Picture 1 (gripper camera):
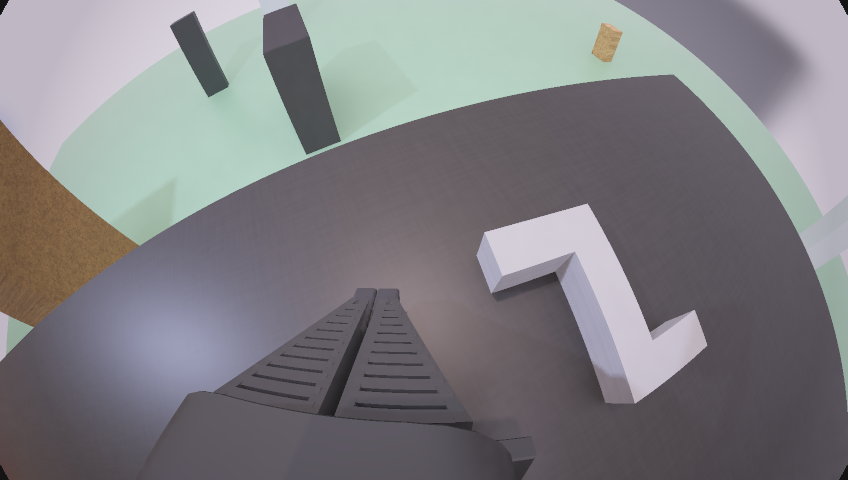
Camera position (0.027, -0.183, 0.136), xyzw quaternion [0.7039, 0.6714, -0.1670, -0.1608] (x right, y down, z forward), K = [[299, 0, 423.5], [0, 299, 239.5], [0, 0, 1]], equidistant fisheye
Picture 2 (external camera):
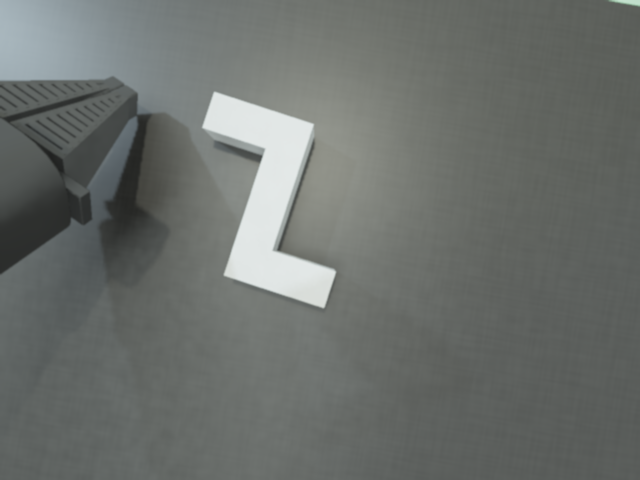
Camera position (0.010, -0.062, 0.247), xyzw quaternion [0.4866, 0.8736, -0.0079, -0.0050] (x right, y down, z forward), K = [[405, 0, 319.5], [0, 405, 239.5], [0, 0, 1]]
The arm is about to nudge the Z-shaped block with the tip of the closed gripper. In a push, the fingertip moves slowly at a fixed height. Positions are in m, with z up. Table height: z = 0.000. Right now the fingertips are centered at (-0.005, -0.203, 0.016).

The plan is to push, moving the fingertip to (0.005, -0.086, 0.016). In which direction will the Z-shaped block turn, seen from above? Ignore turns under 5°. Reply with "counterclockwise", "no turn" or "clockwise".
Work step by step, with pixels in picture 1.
The push goes from (379, 304) to (629, 303).
In picture 1, it goes mostly right.
The center of mass is at (602, 304). Projected to the push's height, it's at (606, 302).
The push's line passes through the center of mass.
Pushing right, through the center of mass, slides it with almost no turn.
Answer: no turn

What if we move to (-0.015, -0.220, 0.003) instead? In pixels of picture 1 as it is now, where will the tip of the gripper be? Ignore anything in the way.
(348, 291)

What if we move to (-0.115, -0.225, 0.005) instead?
(354, 139)

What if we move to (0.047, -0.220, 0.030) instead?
(327, 434)

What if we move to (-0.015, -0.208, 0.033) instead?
(358, 266)
